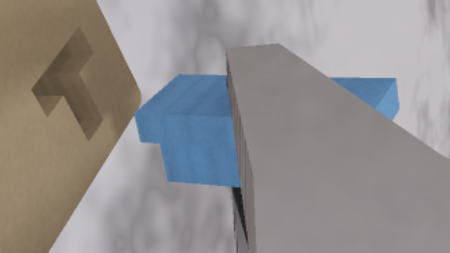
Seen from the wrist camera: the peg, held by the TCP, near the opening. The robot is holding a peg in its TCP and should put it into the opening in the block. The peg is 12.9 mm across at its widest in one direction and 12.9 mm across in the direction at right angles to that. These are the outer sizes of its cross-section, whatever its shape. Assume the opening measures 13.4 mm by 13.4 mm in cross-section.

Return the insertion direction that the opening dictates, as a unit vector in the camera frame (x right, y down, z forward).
[-0.87, 0.03, 0.49]
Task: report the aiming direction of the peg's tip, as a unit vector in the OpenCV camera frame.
[-0.88, -0.01, 0.47]
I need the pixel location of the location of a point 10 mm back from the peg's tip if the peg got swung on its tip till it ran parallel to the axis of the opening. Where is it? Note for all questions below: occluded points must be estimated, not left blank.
(228, 135)
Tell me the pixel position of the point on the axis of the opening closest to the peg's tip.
(123, 94)
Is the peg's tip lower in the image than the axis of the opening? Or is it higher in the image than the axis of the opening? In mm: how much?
Lower, 5.5 mm
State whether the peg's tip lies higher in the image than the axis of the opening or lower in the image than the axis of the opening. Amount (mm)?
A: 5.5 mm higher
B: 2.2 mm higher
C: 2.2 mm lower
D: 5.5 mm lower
D
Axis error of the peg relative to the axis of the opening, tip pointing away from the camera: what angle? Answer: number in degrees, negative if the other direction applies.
-1.5
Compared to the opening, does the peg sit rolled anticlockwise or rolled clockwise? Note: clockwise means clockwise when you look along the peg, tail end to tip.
Clockwise
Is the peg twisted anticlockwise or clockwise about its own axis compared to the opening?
Clockwise
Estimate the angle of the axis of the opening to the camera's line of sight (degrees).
52.5°
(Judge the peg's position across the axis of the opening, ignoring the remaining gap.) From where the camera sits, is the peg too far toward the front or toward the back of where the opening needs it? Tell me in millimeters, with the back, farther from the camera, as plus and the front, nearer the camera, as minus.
+10.5 mm
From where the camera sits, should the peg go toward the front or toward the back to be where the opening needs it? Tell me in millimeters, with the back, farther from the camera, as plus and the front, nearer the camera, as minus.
-10.5 mm
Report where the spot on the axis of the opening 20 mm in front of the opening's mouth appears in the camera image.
(204, 93)
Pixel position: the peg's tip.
(165, 134)
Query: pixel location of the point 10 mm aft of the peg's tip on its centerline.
(229, 137)
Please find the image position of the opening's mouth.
(76, 94)
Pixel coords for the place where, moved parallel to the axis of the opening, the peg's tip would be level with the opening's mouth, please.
(120, 133)
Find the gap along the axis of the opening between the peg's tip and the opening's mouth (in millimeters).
7.7 mm
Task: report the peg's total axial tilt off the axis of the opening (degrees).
2.6°
